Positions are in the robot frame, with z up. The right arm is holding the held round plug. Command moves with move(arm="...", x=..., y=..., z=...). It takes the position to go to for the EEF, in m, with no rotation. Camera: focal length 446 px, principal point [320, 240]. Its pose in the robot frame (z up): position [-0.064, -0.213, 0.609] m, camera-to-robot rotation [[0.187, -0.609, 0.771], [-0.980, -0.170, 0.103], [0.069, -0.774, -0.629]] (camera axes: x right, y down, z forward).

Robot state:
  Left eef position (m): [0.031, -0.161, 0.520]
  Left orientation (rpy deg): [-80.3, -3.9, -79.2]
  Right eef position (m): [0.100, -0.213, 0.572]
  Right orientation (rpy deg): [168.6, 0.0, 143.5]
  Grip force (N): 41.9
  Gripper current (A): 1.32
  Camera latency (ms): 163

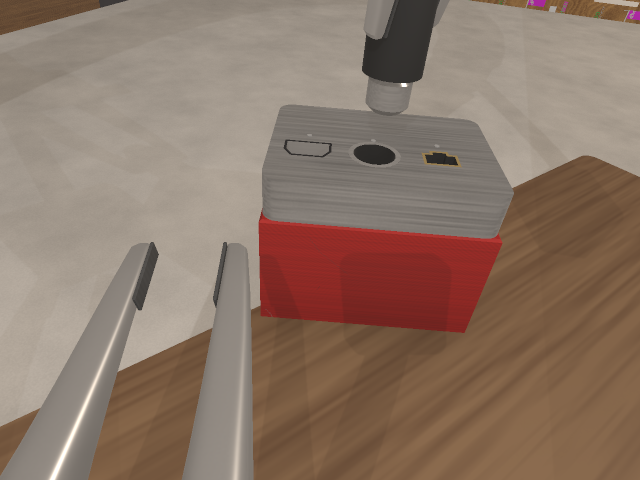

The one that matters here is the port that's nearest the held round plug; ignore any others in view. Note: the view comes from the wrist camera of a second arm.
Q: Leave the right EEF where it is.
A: move(arm="right", x=0.100, y=-0.213, z=0.572)
